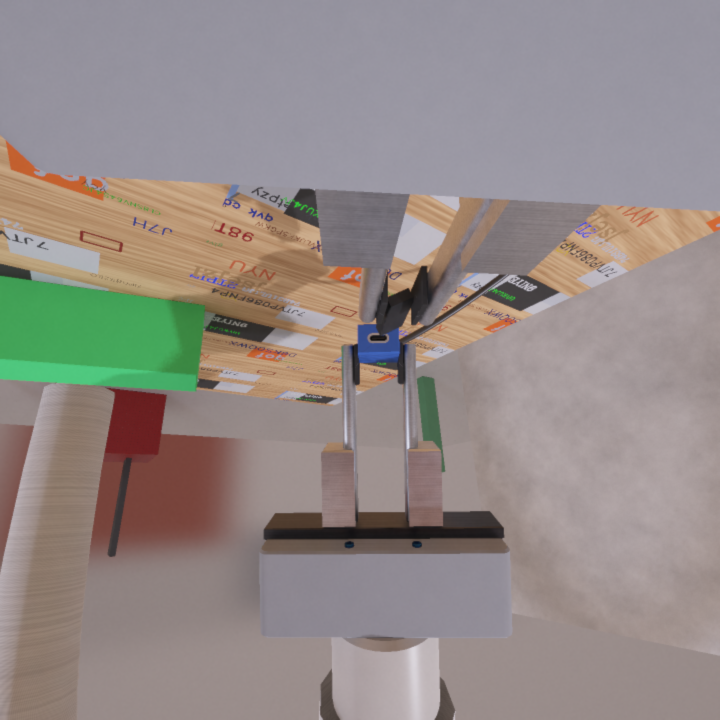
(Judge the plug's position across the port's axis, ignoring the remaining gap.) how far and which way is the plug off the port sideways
4.3 mm right
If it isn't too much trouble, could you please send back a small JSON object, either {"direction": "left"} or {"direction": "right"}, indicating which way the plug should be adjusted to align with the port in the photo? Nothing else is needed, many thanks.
{"direction": "left"}
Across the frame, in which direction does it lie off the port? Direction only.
right
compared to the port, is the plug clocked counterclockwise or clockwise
counterclockwise
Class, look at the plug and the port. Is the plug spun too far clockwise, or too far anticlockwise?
anticlockwise
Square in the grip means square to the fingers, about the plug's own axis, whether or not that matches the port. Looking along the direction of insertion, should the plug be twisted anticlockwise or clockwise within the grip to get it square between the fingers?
clockwise
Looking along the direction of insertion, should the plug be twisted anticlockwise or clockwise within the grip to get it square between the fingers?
clockwise
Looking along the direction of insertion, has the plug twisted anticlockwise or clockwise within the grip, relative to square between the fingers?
anticlockwise
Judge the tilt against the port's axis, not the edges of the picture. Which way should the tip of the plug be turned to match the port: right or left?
Right
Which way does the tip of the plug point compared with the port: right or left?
Left
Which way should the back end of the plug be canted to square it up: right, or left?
It should be canted left.
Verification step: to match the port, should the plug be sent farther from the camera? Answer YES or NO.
NO
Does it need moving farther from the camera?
No.
